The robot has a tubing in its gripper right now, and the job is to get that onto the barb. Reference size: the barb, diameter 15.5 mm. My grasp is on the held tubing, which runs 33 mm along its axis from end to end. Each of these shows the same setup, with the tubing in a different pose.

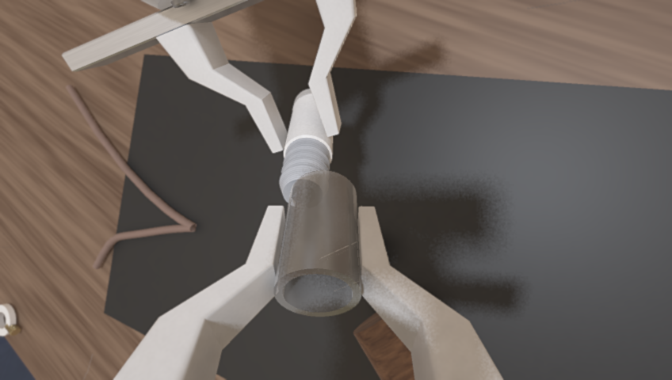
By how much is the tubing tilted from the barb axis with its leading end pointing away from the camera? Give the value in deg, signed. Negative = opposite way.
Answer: 0
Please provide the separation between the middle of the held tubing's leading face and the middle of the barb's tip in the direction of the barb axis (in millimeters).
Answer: 0.4

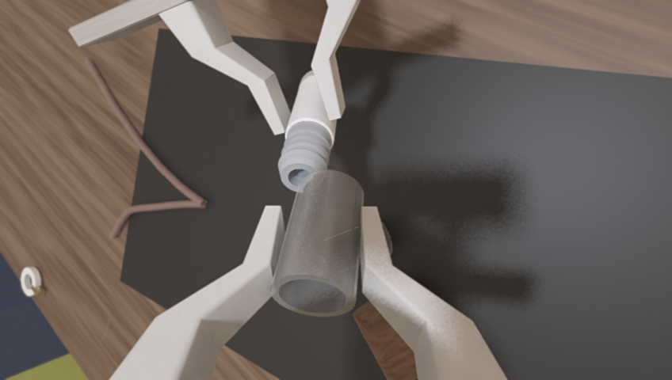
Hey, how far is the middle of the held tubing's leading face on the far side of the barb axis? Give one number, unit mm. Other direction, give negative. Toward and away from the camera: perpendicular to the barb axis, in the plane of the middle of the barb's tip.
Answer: +1.3
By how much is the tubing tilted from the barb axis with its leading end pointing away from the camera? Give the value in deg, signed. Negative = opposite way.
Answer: -1
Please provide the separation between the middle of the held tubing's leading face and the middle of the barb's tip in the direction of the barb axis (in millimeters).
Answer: 3.0

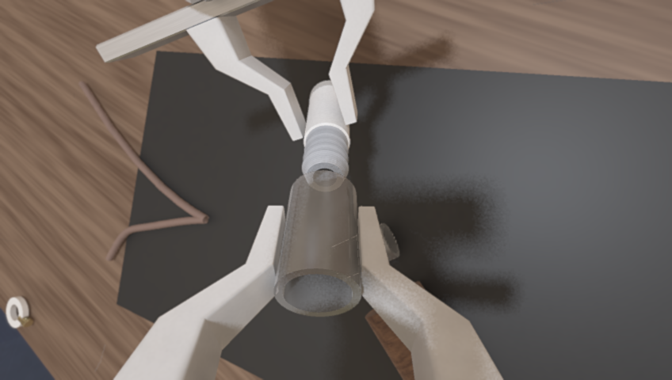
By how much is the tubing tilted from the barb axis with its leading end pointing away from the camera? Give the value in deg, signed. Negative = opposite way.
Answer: 0
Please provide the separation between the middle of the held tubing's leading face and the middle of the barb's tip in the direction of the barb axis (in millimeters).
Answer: 8.6

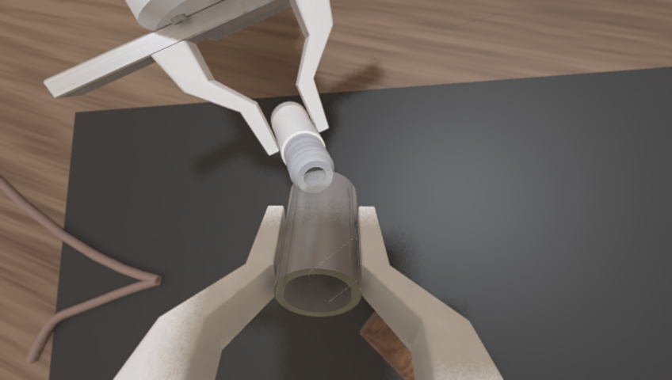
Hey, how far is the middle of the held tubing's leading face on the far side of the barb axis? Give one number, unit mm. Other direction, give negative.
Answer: +0.2
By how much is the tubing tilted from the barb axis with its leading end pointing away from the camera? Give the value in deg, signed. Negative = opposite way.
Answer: -4
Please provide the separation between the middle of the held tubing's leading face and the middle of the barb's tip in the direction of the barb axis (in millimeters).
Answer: 11.2

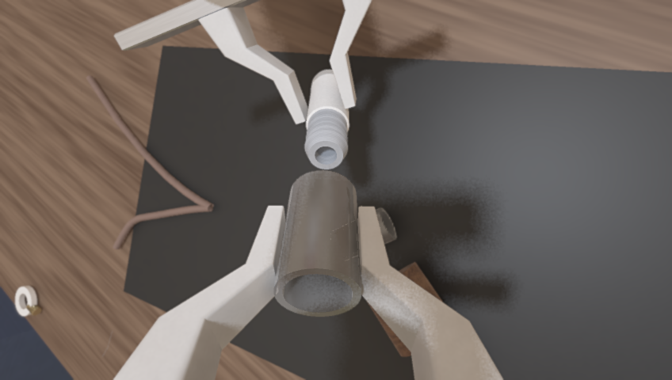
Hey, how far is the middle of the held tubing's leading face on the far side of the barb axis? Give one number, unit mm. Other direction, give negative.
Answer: 0.0
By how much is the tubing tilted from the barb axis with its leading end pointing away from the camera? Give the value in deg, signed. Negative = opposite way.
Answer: 0
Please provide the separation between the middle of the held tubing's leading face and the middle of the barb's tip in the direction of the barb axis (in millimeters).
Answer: 20.8

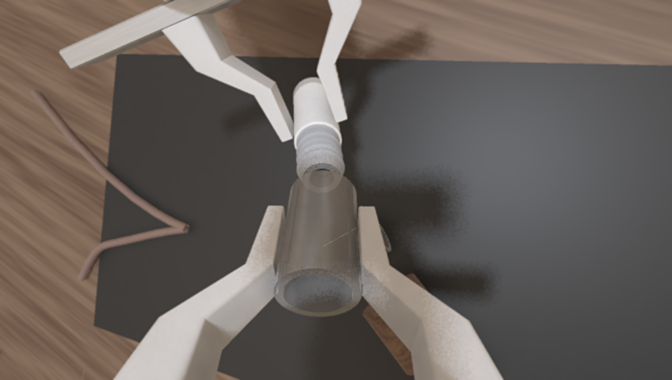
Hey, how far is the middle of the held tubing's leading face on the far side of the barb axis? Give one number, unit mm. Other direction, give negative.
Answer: +1.7
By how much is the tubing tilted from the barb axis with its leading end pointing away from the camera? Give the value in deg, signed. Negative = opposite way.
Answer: +1
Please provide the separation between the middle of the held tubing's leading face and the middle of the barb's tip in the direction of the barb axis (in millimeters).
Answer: 6.1

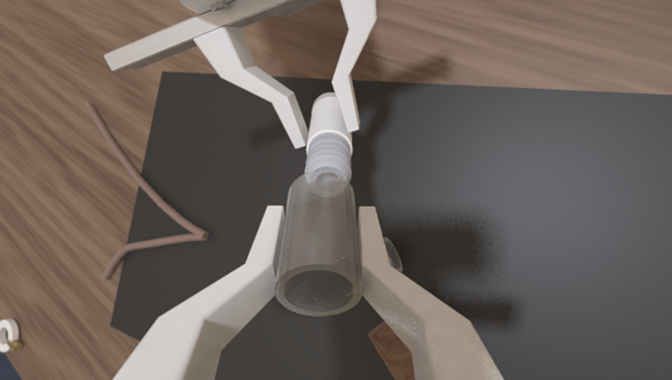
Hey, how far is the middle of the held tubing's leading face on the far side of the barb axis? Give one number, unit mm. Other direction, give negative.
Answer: +0.5
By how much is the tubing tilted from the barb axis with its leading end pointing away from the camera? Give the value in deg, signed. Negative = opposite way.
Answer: -2
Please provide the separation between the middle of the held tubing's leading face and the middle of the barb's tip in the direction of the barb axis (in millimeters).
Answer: 7.0

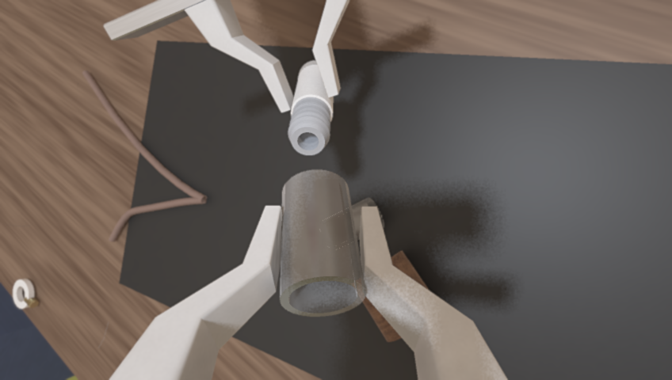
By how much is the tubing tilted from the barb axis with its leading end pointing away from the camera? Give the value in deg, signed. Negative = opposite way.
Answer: -4
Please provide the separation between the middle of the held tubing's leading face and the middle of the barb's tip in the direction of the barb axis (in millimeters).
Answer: 27.3
